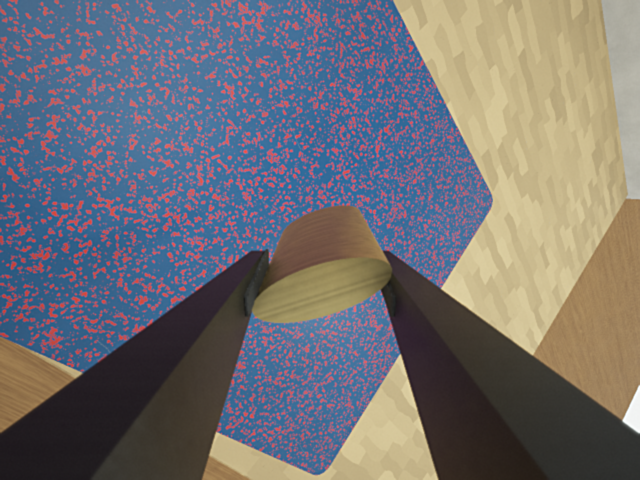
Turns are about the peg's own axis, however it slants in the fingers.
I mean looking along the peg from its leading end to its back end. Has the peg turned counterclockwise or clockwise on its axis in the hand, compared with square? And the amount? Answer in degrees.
Clockwise, 19°
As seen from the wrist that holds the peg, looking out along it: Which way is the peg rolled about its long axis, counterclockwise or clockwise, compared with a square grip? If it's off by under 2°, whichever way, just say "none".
Counterclockwise
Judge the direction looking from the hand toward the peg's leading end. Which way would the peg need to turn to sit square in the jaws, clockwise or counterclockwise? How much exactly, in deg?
Clockwise, 19°
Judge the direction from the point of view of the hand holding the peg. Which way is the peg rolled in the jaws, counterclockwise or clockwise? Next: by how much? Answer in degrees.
Counterclockwise, 19°
